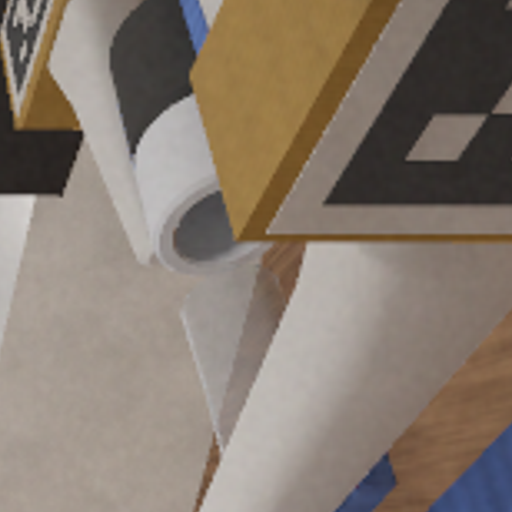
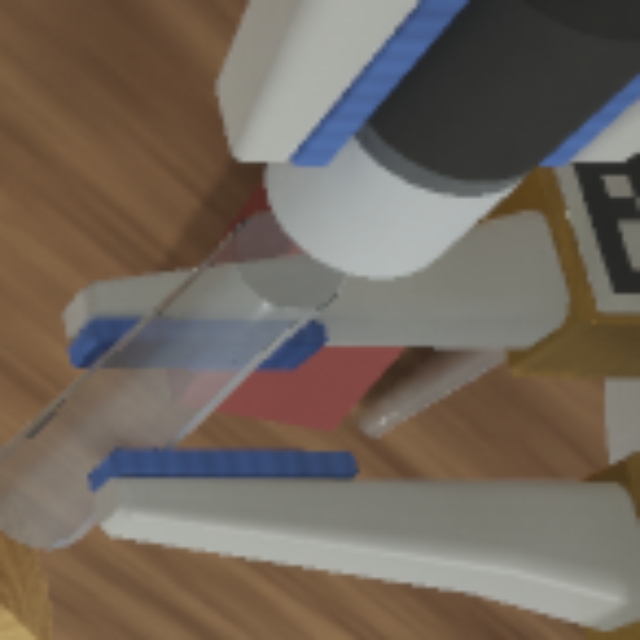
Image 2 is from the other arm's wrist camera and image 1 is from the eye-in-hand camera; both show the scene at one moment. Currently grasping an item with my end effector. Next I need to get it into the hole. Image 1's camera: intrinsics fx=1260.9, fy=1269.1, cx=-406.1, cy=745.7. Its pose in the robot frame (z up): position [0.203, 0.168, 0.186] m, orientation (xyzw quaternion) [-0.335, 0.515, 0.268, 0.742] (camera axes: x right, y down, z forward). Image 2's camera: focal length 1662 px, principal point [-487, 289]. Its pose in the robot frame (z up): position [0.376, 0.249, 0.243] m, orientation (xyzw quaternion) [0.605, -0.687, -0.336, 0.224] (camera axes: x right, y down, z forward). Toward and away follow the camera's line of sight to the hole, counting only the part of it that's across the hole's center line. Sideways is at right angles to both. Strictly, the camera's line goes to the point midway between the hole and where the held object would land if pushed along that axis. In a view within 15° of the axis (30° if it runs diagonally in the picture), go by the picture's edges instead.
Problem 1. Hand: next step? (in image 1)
Tilt the item's back end 2° to the left, pivoting on its tip. Move the item 1.0 mm to the right and 0.7 mm toward the viewer. Then guide it straight in.
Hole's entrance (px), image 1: [225, 226]
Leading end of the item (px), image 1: [228, 297]
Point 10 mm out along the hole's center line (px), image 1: [251, 322]
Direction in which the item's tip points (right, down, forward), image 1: [-0.02, -0.89, 0.46]
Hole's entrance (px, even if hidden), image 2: [355, 199]
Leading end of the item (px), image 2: [288, 259]
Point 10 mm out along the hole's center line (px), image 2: [279, 279]
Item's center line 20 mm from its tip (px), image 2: [162, 377]
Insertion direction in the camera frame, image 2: [0.01, -0.44, -0.90]
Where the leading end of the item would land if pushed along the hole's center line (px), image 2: [337, 206]
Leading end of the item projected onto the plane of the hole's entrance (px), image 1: [212, 238]
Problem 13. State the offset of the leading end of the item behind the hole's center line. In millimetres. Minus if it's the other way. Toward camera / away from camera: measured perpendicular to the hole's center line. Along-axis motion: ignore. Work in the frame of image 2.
-1.2
